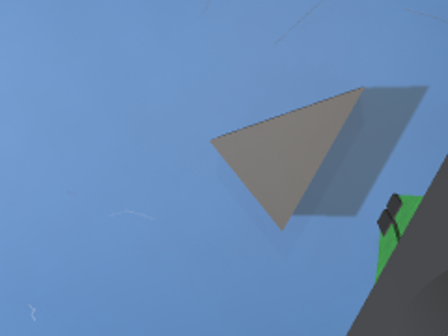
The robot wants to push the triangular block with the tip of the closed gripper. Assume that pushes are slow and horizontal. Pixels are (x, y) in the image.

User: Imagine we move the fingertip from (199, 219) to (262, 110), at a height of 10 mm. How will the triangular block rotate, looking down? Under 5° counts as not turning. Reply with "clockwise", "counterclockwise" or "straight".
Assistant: clockwise
